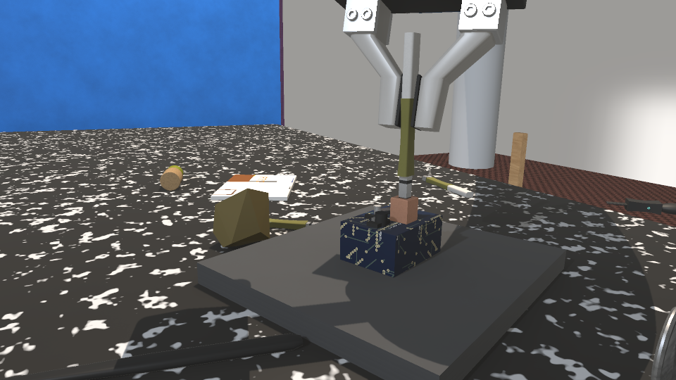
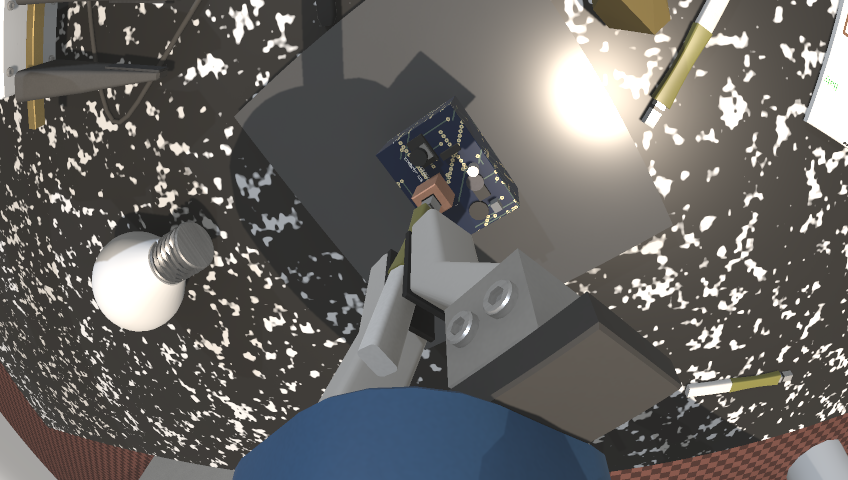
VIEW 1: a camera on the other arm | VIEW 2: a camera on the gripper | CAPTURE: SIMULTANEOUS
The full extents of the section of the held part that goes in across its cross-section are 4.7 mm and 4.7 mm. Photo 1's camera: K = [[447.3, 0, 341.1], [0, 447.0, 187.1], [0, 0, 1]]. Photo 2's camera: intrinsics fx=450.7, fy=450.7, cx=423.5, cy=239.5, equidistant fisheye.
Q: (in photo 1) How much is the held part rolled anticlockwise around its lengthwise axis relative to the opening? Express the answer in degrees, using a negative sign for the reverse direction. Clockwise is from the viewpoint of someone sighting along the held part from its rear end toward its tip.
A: 0.0
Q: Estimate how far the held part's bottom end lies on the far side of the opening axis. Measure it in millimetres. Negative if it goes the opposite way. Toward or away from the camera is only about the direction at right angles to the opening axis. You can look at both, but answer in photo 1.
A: 0.1
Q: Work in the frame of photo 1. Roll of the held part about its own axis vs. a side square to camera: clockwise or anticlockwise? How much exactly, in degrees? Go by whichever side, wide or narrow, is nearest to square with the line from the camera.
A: Unclear from this view: somewhere between 44.0° clockwise and 6.0° anticlockwise. A closer look or another angle would help.
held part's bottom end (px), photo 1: (404, 196)
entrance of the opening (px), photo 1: (404, 197)
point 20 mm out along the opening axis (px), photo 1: (406, 158)
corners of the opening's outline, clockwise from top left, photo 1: (397, 197), (403, 195), (411, 197), (406, 198)
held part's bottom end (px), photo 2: (431, 203)
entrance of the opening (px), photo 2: (431, 203)
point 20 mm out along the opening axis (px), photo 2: (422, 227)
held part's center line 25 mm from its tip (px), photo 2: (420, 235)
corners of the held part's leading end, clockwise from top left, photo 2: (422, 201), (433, 194), (440, 205), (430, 212)
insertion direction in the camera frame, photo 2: [0.15, -0.45, 0.88]
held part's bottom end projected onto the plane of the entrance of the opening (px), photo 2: (431, 203)
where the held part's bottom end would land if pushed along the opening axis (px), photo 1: (404, 197)
